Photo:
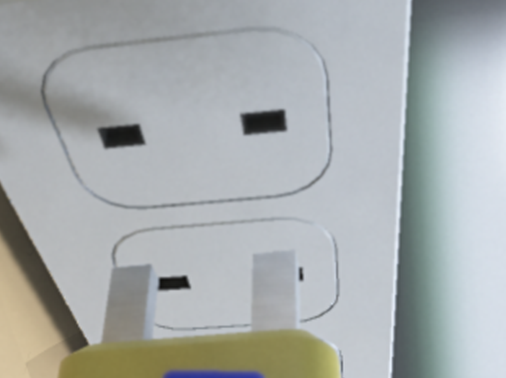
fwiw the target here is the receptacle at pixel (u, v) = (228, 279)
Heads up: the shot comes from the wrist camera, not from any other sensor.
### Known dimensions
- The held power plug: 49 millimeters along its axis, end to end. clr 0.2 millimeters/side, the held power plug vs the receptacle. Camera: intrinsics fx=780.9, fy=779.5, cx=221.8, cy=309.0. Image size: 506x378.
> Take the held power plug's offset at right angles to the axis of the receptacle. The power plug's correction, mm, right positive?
4.1 mm
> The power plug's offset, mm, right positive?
-4.1 mm
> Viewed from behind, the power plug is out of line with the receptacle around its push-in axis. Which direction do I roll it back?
Clockwise
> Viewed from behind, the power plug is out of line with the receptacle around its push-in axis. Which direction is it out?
Counterclockwise
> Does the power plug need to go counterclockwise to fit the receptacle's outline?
No
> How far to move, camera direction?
26.1 mm away from the camera.
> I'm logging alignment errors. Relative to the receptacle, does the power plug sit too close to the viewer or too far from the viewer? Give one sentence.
It sits too close to the viewer.
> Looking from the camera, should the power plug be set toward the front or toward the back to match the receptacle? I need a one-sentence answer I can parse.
It should be set toward the back.
